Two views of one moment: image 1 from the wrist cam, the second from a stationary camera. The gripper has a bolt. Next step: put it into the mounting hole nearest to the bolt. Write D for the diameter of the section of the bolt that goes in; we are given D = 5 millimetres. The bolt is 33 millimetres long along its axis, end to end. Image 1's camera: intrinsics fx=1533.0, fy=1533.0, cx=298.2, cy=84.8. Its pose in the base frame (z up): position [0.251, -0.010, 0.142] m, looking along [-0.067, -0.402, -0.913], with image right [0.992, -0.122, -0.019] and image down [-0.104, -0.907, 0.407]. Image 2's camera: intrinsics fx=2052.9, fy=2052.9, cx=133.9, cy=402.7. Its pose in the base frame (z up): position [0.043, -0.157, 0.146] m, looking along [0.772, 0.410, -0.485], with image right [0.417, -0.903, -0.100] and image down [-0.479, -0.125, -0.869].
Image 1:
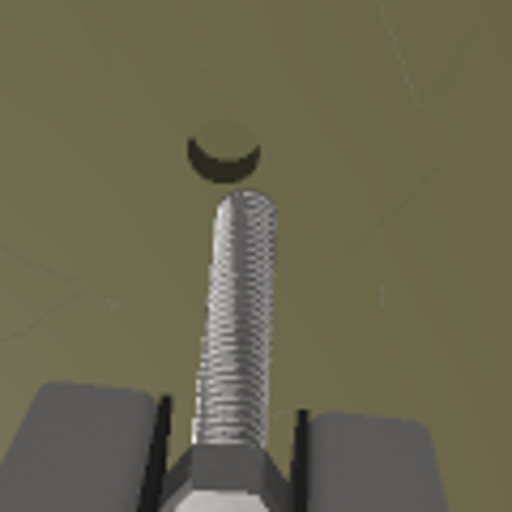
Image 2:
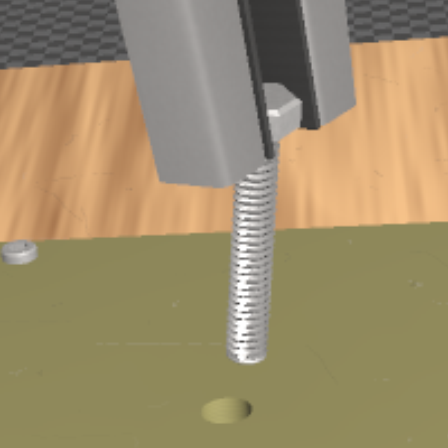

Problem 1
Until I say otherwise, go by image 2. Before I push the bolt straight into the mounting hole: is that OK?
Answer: No. Swing the bolt's rear end 7° left and 4° away from the camera, pivoting on its tip. Shift the bolt 2.9 mm left and 0.9 mm toward the camera. Then push it straight in.
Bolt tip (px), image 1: (247, 211)
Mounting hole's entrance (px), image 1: (223, 151)
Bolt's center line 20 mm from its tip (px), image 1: (233, 383)
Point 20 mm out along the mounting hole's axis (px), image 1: (206, 274)
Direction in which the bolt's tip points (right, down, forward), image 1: [0.02, -0.53, 0.85]
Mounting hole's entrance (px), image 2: (226, 410)
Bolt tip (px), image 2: (246, 354)
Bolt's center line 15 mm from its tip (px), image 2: (252, 242)
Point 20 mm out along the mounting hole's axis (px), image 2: (212, 259)
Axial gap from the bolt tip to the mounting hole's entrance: 6.8 mm
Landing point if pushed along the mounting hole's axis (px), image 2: (250, 404)
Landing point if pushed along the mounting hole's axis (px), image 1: (251, 172)
